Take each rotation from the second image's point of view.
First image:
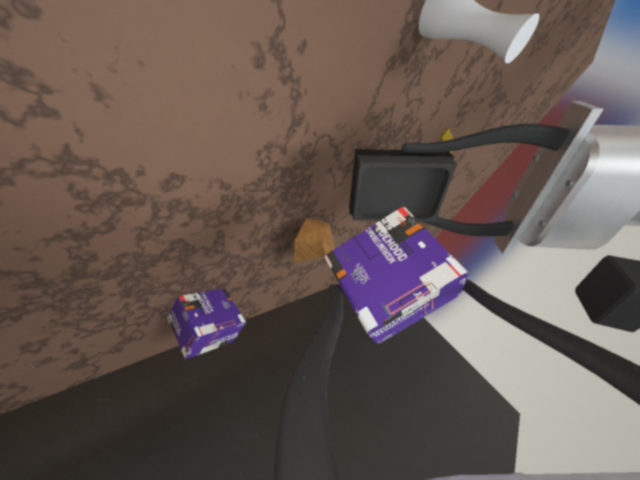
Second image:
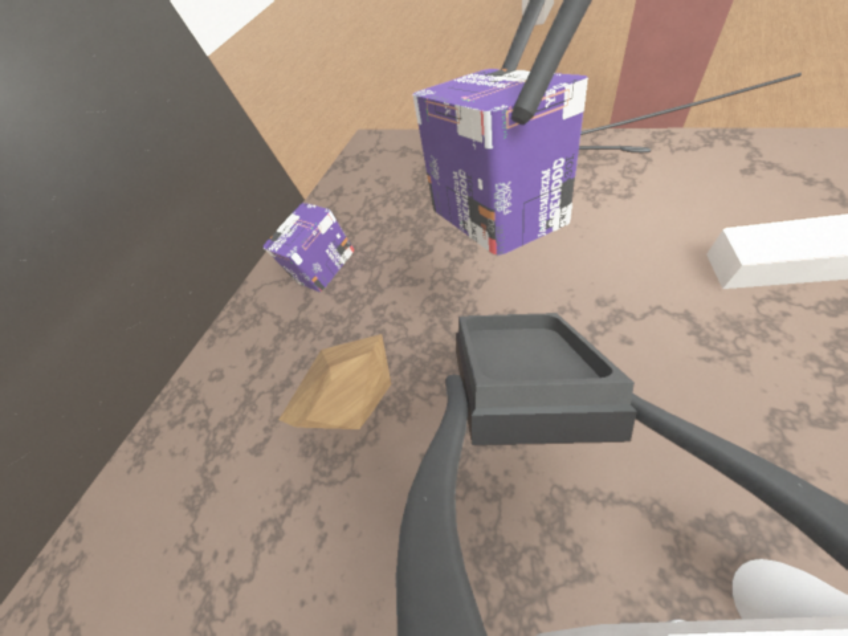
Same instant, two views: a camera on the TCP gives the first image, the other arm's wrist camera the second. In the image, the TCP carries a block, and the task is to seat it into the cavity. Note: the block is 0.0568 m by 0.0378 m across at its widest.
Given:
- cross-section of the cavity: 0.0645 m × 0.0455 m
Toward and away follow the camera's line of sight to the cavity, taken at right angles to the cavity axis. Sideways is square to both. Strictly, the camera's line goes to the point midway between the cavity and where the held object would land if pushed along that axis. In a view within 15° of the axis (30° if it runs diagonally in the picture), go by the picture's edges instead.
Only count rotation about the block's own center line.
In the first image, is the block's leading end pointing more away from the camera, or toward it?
Away

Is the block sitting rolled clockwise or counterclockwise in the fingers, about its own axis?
Counterclockwise

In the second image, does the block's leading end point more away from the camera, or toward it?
Away
